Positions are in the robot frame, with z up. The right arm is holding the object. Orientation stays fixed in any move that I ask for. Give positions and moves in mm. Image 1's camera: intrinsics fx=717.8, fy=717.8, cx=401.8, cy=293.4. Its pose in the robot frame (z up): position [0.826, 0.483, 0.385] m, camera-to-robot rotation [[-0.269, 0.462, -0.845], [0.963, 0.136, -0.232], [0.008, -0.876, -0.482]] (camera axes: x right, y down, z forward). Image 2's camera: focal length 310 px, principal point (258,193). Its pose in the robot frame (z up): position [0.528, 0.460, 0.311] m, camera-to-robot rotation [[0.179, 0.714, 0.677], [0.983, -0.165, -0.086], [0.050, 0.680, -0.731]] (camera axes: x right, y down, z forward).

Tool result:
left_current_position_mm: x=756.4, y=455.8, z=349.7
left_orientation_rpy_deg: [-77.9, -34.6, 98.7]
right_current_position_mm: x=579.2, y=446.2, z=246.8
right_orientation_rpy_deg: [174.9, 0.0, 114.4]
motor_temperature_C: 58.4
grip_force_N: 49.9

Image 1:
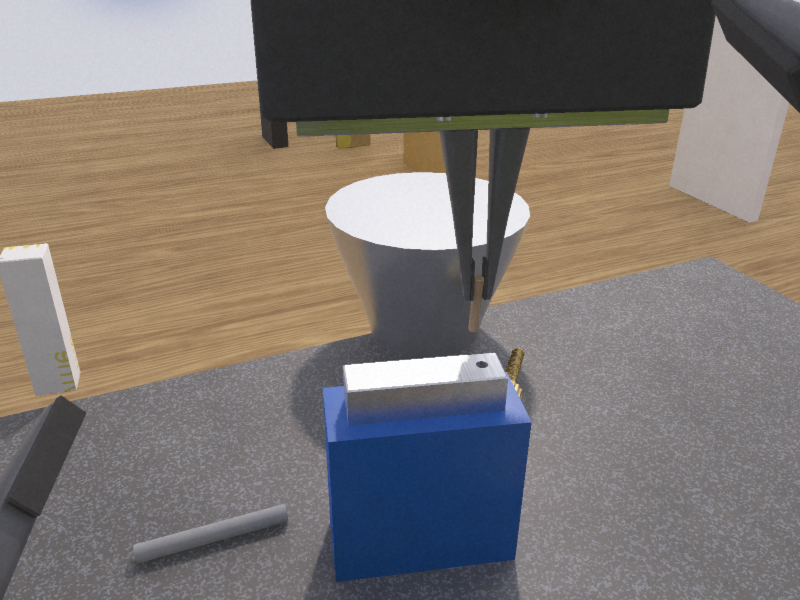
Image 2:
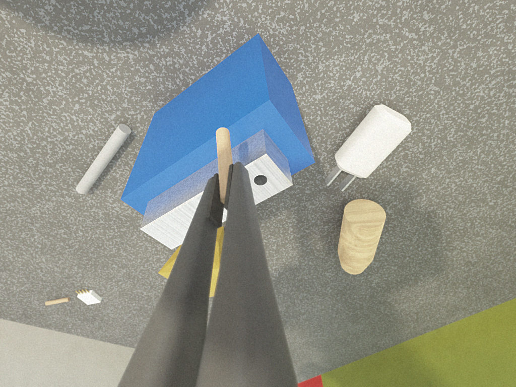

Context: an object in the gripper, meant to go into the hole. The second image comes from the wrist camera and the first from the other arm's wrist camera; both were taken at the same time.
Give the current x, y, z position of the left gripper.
x=756.4, y=455.8, z=349.7
